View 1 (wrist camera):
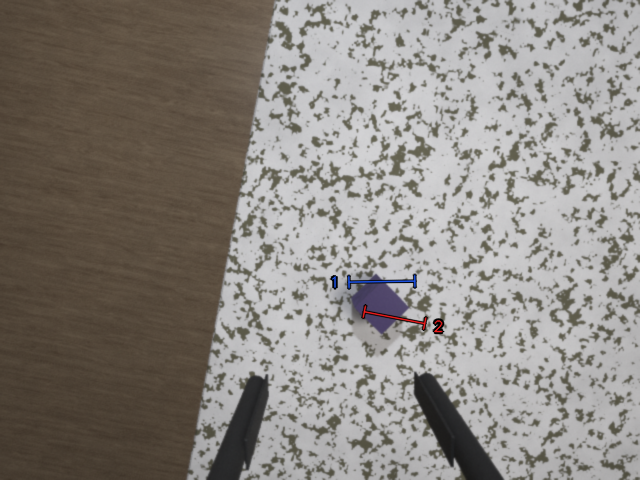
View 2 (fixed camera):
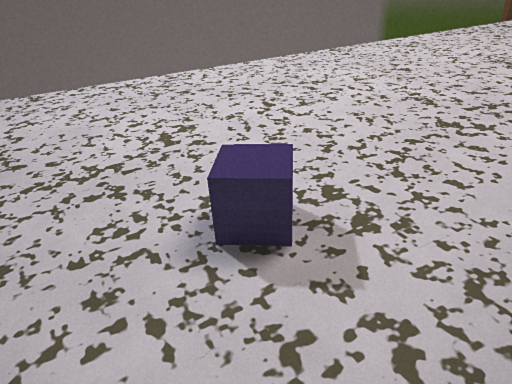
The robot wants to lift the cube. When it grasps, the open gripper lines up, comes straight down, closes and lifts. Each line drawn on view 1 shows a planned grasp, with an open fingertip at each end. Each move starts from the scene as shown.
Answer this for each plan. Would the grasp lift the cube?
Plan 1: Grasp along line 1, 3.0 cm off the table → No.
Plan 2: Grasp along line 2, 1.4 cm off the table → No.
